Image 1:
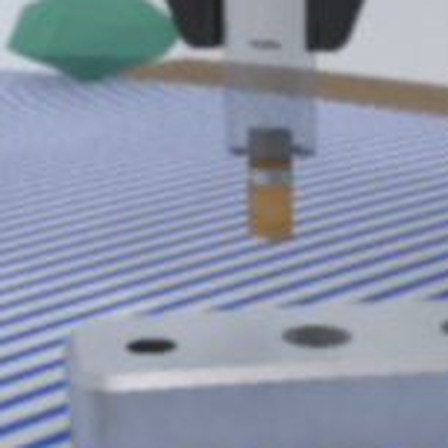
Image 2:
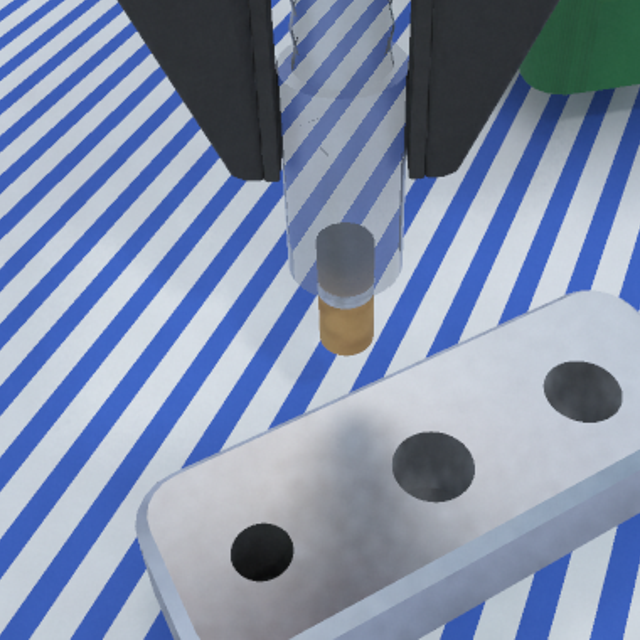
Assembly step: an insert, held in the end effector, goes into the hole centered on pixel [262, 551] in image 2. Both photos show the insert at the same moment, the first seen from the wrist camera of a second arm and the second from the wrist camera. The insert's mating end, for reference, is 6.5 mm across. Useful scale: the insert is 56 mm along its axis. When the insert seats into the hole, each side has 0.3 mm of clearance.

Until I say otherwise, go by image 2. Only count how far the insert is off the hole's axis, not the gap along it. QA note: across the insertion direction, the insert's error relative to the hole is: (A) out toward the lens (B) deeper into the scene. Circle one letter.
B
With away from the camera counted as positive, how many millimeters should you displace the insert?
-21.1 mm
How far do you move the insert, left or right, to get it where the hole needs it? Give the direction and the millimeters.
11.5 mm left
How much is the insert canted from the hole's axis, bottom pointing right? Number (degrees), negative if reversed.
0
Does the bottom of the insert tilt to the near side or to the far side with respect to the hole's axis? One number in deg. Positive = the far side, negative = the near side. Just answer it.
-2
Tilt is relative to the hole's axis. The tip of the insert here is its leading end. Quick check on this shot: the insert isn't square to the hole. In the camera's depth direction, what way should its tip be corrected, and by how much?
Away from the camera, 2°
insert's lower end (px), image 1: [270, 235]
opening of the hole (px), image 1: [151, 346]
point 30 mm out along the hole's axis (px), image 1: [141, 125]
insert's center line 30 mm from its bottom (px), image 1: [269, 26]
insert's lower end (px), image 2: [346, 337]
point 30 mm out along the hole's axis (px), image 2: [237, 380]
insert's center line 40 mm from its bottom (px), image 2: [342, 40]
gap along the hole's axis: 10.8 mm
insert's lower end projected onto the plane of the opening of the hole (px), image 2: [347, 392]
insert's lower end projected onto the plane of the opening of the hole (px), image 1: [271, 306]
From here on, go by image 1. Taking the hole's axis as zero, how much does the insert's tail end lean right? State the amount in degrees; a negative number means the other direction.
+1
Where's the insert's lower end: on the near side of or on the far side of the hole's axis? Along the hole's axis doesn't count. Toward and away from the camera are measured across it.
far side
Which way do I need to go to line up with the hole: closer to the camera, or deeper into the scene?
Closer to the camera.
